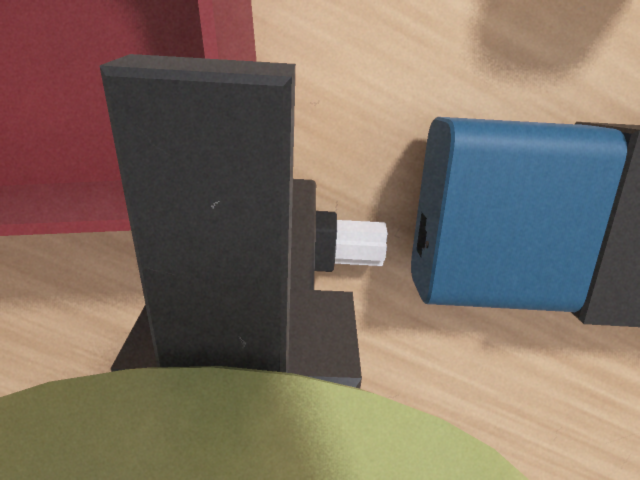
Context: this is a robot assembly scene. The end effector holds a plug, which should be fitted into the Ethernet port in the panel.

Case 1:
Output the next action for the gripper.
Roll the plug 11.3° counterclockwise, as seen from its tail end. Shift the plug 3.5 mm up in the image and 6.4 mm towards the camera. Then guide it straight in.

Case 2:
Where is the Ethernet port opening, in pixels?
(421, 234)

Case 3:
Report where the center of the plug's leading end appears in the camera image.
(384, 244)

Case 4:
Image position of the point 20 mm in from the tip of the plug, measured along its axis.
(319, 240)

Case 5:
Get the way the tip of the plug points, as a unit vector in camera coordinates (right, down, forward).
[1.00, 0.05, 0.00]

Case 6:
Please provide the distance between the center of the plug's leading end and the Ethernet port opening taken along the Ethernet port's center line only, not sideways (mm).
9.7 mm

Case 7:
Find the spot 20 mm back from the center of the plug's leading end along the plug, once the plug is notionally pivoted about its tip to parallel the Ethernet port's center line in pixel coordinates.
(319, 240)

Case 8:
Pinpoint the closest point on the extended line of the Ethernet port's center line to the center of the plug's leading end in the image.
(388, 232)

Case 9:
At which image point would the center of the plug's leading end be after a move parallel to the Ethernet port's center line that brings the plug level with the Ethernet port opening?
(415, 246)
